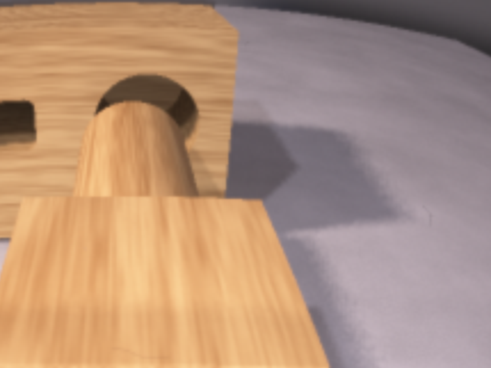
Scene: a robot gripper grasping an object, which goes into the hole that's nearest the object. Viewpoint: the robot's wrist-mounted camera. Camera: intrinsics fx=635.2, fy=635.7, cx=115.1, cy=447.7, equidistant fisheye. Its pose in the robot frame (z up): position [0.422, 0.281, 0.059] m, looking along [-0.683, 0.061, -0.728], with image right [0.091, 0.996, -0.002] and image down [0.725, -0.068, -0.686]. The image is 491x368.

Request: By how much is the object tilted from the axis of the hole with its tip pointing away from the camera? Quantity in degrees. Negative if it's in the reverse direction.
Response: 0
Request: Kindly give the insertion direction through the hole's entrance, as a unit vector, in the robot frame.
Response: [-1.00, 0.10, 0.00]
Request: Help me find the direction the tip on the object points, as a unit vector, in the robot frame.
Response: [-1.00, 0.10, 0.00]
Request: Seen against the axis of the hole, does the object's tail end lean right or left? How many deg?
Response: 0 degrees
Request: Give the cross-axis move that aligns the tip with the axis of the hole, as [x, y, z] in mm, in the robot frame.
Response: [0.4, 3.7, 3.2]
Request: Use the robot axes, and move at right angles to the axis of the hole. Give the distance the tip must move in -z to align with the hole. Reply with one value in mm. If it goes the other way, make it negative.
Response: -3
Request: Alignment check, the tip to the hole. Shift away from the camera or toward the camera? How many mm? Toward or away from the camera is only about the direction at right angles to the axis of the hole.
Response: toward, 3 mm
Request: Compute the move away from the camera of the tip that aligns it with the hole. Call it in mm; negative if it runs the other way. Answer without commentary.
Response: -3
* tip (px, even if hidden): (132, 148)
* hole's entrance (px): (147, 123)
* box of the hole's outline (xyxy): [94, 74, 199, 170]
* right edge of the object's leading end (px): (178, 145)
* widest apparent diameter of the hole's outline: 106 px
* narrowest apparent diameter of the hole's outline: 96 px
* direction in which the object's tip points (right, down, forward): [0.00, -0.73, 0.69]
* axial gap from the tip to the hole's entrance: 10 mm
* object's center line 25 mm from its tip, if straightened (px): (135, 189)
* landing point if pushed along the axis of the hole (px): (131, 134)
